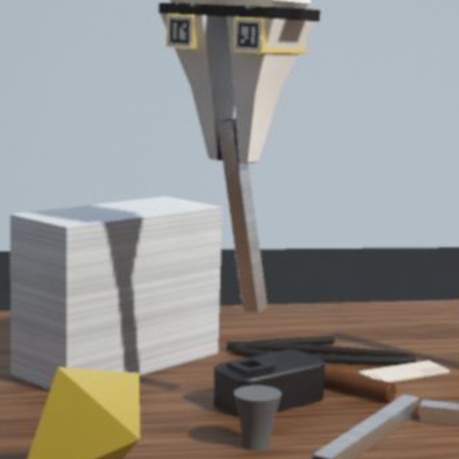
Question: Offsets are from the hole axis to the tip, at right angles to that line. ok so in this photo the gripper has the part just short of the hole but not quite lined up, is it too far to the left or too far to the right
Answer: too far to the right
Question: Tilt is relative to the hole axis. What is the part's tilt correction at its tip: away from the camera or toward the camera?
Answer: The tip needs 2° toward the camera.
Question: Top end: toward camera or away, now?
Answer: toward
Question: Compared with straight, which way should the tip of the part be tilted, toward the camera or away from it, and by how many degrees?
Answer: Toward the camera, 2°
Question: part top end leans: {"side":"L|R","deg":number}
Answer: {"side":"L","deg":9}
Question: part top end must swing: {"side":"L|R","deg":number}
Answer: {"side":"R","deg":9}
